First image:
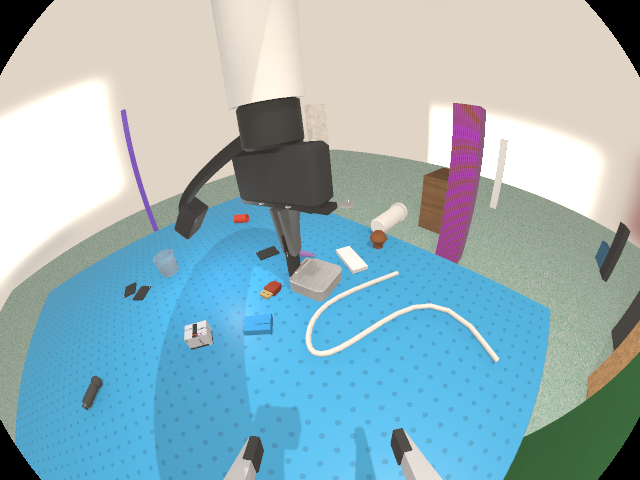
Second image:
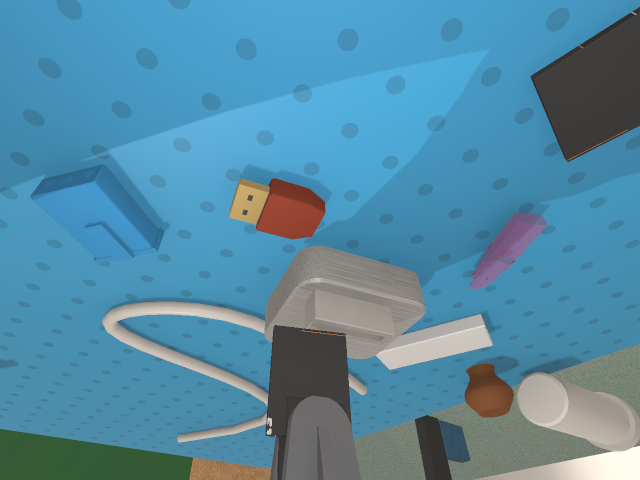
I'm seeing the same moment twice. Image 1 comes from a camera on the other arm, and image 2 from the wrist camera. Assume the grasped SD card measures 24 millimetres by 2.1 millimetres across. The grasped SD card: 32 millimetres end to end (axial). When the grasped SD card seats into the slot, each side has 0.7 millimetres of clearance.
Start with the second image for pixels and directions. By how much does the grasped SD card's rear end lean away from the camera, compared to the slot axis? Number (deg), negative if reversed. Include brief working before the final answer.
If it were straight, the grasped SD card would be seen about 61° from end-on
It's seen about 63° from end-on
Its rear end leans 63 - 61 = 2° farther from the camera, so its leading end points closer to the camera
=> 2
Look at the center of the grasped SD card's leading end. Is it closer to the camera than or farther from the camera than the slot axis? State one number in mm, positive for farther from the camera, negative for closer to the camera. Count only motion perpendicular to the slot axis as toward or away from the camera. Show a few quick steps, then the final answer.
The second image: leading end at [310, 330], slot at [351, 332]
The first image: leading end at [295, 270], slot at [302, 264]
Let g be the gap along the axis, d the offset away from the second image's camera, and s the offset to the right in the second image
s ≈ -13.7 mm
In the second image it looks -1.7 mm out along the axis: 0.88 g + 0.47 d + 0.03 s = -1.7
In the first image it looks -9.1 mm across the axis (right is positive): 0.97 d + 0.24 s = -9.1
Solving: g = 1.7 mm, d = -6.0 mm
=> -6.0
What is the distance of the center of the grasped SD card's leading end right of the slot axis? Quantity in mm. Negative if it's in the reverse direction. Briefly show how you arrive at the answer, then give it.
Leading end at [310, 330], slot at [351, 332]
Gap along the axis ≈ 1.7 mm
Pushed straight in, it lands at [310, 325]
Its miss has a component of 40.6 px left
Scale that way ≈ 2.97 px/mm
Offset = 40.6 / 2.97 = 13.7 mm
=> -13.7
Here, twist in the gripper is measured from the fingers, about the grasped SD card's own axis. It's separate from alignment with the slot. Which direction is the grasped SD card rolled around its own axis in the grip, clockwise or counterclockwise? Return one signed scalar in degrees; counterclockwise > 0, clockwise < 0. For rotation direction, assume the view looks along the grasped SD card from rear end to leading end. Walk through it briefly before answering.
Across its leading end, its midline runs from [273, 326] to [344, 334]
Square in the fingers, that would run from [275, 323] to [342, 337]
So it's rolled about 9° counterclockwise
=> 9
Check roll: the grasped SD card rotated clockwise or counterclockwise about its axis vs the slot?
Counterclockwise
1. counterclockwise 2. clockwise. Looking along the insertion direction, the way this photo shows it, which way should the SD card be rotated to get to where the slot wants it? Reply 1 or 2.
2
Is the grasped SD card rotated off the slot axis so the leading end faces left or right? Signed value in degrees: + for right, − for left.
1
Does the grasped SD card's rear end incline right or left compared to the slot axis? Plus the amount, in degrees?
Left, 1°
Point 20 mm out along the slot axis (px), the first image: [300, 250]
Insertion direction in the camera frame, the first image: [0.08, 0.84, 0.54]
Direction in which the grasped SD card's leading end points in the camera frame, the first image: [0.05, 0.83, 0.55]
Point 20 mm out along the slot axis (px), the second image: [356, 391]
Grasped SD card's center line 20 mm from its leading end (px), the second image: [309, 392]
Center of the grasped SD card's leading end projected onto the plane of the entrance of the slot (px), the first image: [295, 271]
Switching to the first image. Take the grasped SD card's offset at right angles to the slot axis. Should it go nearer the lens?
No
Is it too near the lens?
Yes
